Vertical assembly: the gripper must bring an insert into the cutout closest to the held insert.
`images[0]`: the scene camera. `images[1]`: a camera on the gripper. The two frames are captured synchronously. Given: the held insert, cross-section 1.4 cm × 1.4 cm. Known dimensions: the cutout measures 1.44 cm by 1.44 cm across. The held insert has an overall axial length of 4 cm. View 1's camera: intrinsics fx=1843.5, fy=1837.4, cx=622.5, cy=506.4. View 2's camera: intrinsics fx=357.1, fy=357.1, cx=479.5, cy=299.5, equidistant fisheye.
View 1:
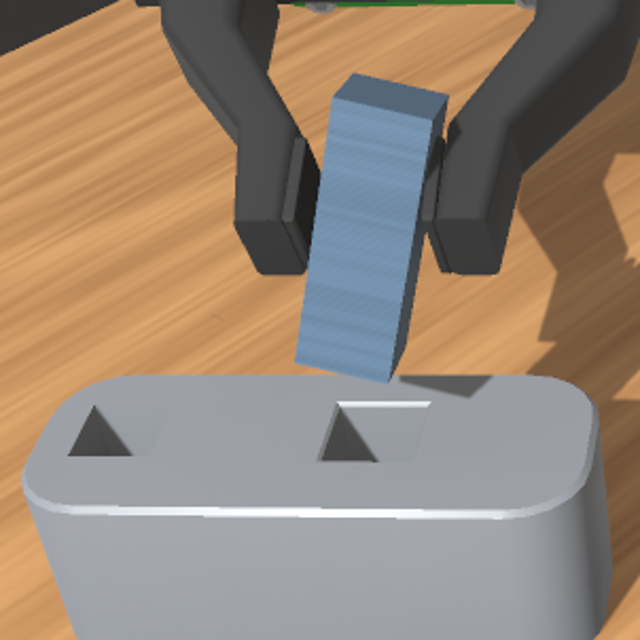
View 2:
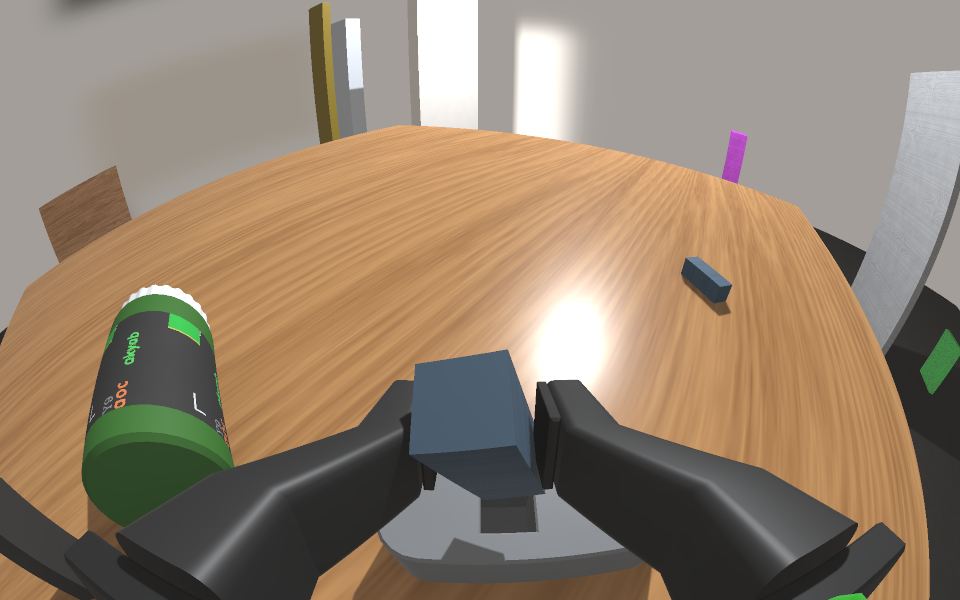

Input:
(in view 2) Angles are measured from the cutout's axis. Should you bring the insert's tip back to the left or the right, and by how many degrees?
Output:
The left, 12°
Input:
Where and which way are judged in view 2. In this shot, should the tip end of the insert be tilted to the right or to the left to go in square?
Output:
It should be tilted to the left.
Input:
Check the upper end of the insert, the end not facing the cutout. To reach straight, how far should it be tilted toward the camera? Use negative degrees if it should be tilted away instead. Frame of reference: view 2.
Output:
-17°
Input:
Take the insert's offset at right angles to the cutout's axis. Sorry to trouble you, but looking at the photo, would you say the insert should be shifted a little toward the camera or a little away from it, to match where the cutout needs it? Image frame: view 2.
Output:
toward
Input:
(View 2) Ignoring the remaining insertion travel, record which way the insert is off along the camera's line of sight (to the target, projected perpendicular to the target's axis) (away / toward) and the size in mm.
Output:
Away, 3.4 mm
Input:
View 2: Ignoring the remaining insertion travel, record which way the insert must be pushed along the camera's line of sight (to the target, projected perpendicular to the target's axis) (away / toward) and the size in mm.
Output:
Toward, 3.4 mm
